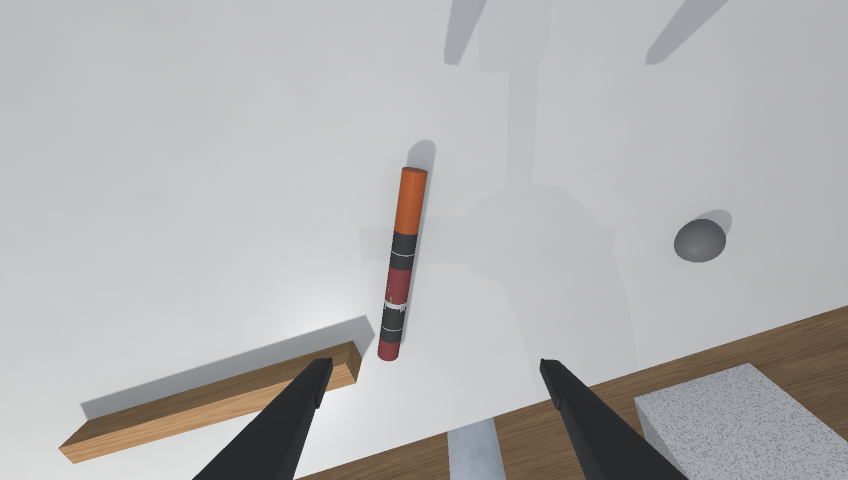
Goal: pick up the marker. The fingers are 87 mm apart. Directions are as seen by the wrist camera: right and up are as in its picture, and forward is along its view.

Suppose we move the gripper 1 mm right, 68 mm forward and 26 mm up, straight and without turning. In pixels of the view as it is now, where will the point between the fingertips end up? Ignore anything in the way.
(433, 282)

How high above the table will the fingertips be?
36 mm

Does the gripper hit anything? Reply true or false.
false

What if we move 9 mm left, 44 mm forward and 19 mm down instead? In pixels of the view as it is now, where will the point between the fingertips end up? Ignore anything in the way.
(416, 371)

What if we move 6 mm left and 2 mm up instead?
(420, 357)

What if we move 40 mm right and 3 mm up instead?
(531, 355)

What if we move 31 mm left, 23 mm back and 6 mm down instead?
(352, 400)
